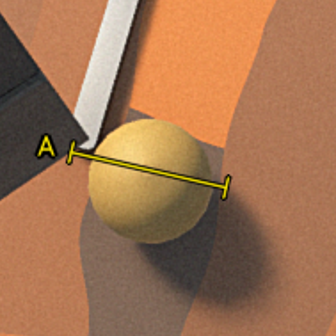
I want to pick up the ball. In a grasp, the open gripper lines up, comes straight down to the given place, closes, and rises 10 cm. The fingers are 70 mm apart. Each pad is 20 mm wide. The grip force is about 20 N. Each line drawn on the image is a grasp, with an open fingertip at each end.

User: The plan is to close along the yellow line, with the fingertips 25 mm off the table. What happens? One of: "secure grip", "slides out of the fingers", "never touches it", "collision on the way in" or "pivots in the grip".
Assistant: secure grip
